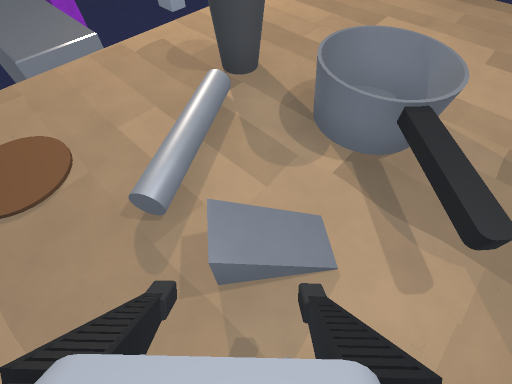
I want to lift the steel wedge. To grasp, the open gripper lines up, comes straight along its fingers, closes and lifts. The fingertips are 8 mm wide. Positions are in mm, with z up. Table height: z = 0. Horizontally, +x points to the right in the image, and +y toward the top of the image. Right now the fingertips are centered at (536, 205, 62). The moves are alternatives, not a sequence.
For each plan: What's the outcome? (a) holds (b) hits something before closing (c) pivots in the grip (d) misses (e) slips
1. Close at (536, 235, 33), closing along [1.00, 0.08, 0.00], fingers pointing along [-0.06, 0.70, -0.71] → e
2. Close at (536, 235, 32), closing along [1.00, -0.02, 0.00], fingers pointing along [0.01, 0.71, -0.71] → e
